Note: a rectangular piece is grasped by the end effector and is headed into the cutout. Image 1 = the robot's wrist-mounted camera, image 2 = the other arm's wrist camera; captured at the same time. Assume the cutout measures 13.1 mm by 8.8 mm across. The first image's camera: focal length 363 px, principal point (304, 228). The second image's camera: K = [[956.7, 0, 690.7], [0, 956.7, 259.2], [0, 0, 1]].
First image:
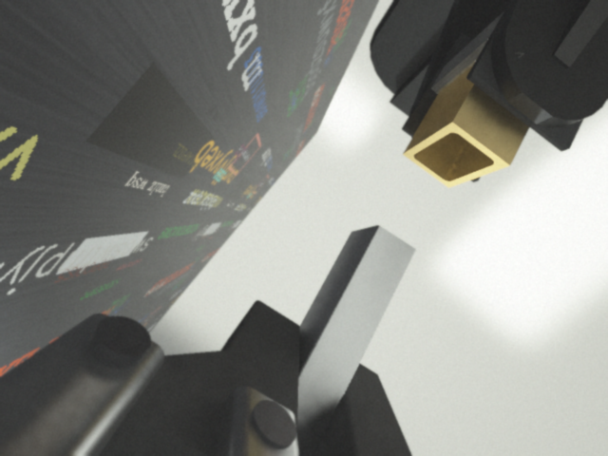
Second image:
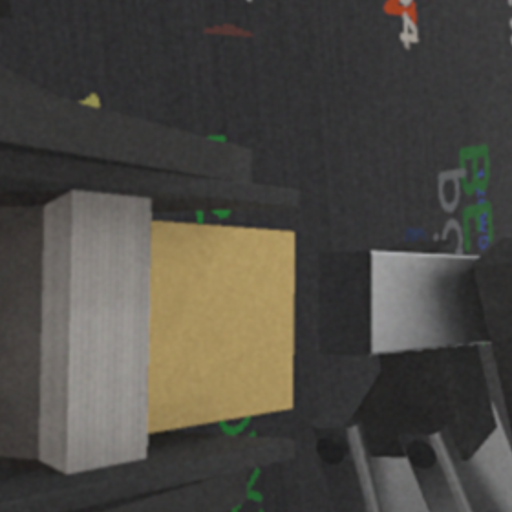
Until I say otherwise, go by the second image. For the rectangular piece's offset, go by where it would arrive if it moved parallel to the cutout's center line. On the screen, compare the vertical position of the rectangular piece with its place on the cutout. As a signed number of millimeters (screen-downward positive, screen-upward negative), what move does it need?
+1 mm
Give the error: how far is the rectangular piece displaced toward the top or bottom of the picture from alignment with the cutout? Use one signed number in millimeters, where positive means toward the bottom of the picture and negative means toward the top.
-1 mm
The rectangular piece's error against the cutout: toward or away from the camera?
Away
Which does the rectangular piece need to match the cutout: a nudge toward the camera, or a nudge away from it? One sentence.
It needs a nudge toward the camera.
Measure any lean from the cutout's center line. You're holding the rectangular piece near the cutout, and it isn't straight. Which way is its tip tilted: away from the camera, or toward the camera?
away
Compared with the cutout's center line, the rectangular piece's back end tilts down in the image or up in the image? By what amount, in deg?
0.0°
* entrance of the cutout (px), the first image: (450, 159)
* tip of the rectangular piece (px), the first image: (381, 240)
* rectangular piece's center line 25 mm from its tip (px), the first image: (306, 382)
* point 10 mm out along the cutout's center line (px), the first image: (424, 206)
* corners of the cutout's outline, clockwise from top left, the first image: (411, 156), (453, 130), (497, 163), (447, 182)
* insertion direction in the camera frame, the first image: [0.52, -0.83, 0.21]
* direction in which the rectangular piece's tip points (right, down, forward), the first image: [0.49, -0.85, 0.20]
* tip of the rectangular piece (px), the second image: (345, 303)
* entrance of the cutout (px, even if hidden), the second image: (241, 319)
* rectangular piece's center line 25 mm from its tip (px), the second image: (470, 299)
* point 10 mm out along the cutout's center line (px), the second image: (315, 315)
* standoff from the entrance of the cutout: 19 mm
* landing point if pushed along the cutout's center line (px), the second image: (213, 306)
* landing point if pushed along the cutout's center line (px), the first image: (432, 150)
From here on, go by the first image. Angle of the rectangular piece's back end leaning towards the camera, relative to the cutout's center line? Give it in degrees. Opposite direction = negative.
-0.8
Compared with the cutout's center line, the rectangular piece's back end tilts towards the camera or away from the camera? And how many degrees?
away, 0.8°
